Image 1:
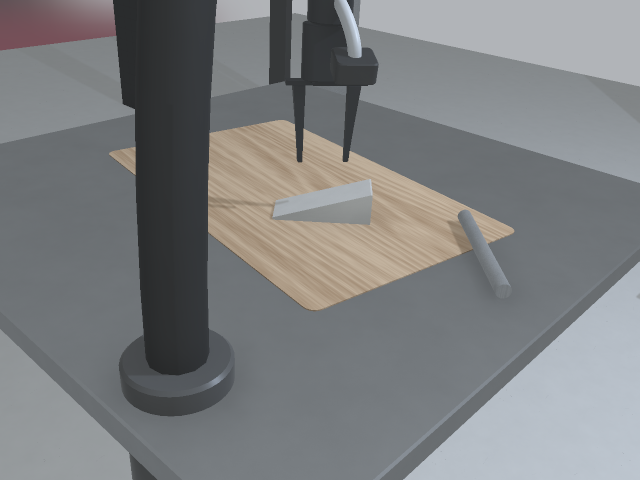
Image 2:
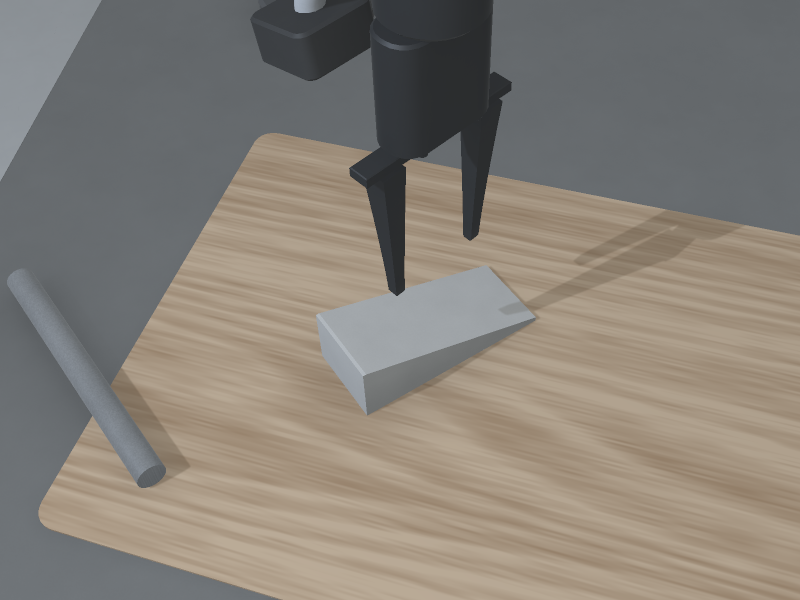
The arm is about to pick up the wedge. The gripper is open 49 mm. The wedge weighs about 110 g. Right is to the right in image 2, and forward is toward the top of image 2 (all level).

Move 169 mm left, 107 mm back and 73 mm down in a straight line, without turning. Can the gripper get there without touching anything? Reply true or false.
false
